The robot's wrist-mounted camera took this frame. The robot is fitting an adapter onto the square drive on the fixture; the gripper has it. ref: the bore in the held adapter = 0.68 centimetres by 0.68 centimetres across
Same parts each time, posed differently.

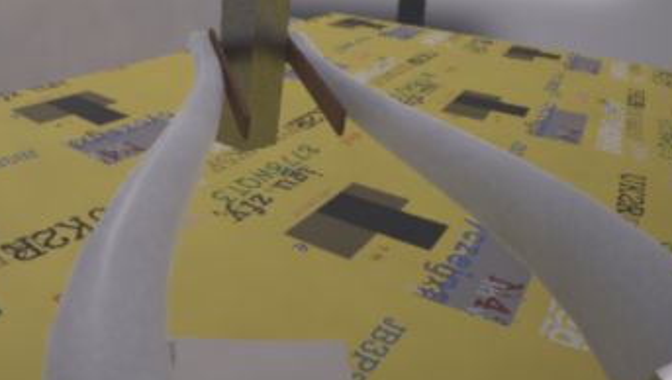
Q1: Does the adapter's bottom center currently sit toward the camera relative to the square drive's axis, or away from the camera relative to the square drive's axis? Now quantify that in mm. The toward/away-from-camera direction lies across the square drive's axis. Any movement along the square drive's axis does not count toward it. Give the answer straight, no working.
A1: away, 12 mm
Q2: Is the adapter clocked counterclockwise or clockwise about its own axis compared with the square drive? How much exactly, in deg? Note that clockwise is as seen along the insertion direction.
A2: clockwise, 3 degrees

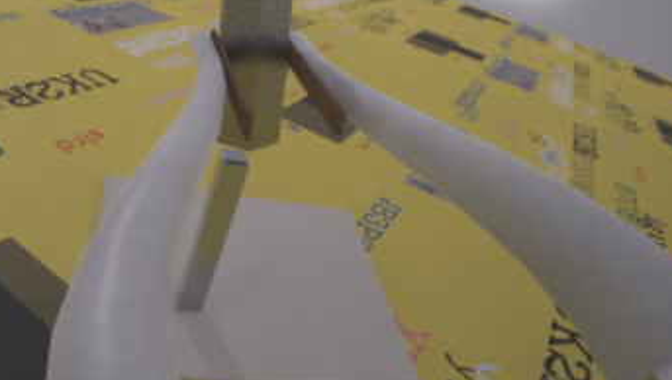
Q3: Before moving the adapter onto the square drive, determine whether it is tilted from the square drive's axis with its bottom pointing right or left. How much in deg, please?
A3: right, 10 degrees
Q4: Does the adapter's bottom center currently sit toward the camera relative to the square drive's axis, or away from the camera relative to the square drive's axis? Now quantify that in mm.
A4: toward, 4 mm
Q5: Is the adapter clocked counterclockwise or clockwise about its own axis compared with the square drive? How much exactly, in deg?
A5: 0 degrees

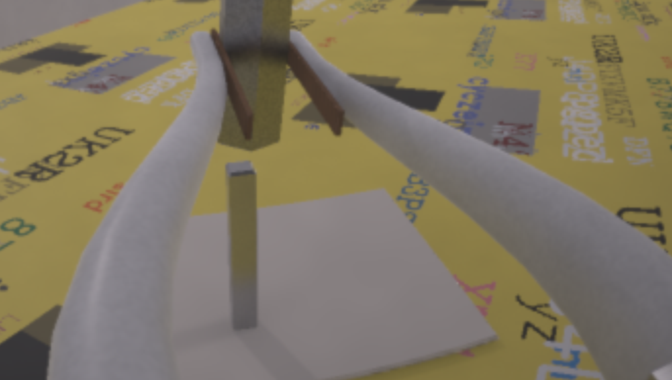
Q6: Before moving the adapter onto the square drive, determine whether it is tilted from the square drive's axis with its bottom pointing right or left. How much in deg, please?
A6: left, 7 degrees
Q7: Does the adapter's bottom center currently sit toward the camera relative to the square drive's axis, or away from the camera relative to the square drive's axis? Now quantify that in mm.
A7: toward, 4 mm
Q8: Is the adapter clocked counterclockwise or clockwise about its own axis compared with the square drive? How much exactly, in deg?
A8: clockwise, 1 degree

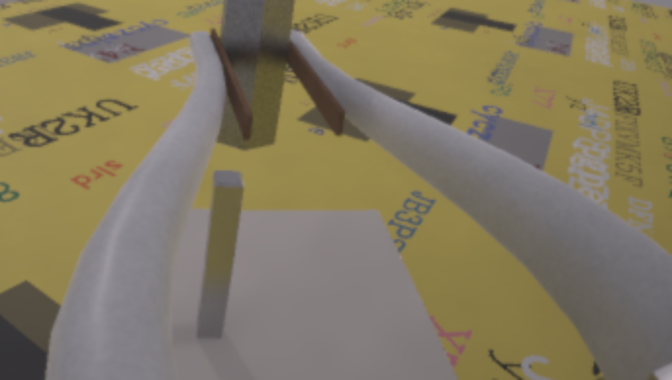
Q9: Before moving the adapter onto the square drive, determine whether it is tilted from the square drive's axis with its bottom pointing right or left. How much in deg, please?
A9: left, 2 degrees
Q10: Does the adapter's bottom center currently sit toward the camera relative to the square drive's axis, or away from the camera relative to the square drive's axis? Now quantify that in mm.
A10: away, 2 mm
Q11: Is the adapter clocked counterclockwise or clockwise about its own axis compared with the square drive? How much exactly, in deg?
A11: 0 degrees

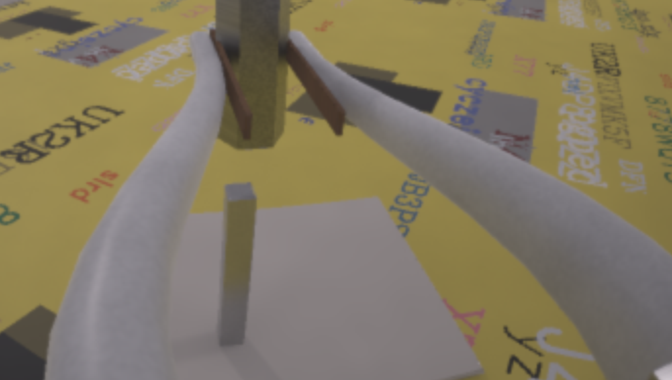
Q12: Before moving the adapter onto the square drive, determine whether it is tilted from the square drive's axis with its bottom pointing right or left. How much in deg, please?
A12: 0 degrees
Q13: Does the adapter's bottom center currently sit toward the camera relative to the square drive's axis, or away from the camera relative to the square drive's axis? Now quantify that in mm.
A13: away, 4 mm
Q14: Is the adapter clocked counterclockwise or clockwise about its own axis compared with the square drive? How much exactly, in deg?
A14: counterclockwise, 30 degrees

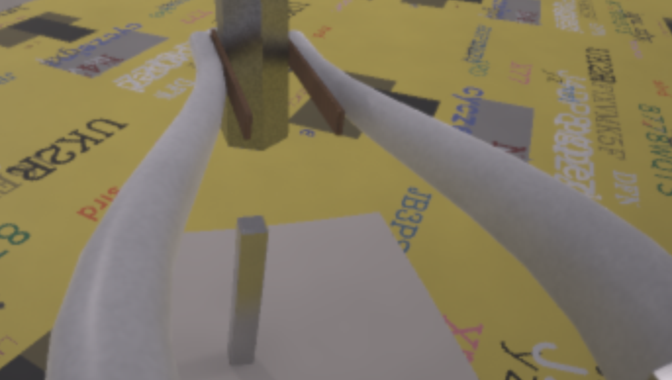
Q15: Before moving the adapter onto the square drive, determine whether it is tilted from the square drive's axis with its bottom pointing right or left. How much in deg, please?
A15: right, 3 degrees
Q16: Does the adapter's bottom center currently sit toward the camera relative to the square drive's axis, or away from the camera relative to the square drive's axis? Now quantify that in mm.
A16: away, 5 mm
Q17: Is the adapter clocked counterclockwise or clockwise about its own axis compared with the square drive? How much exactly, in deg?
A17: counterclockwise, 3 degrees
